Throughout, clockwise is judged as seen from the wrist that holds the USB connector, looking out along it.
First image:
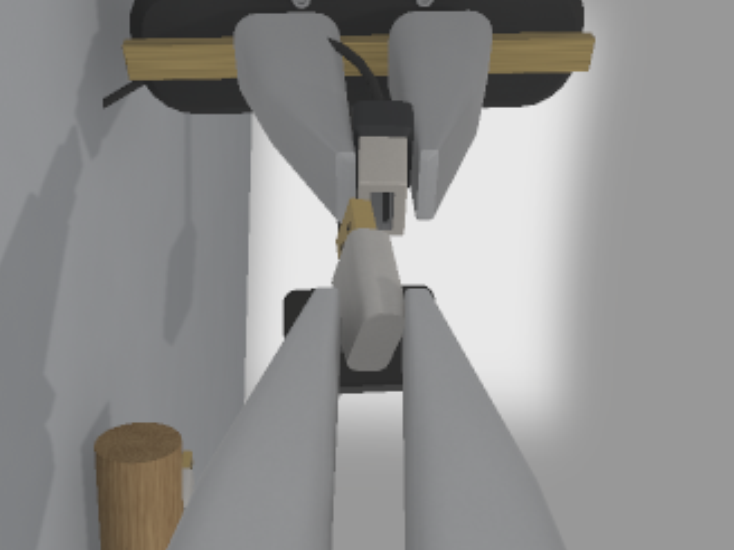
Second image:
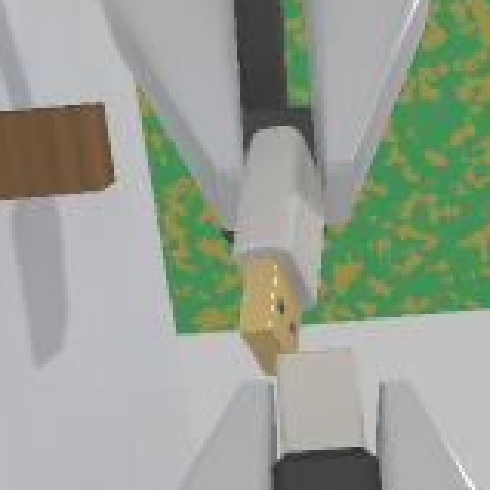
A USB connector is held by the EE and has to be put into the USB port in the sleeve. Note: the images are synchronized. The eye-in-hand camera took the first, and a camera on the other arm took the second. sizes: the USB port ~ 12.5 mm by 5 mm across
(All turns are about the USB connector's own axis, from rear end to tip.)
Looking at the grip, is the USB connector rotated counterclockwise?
no
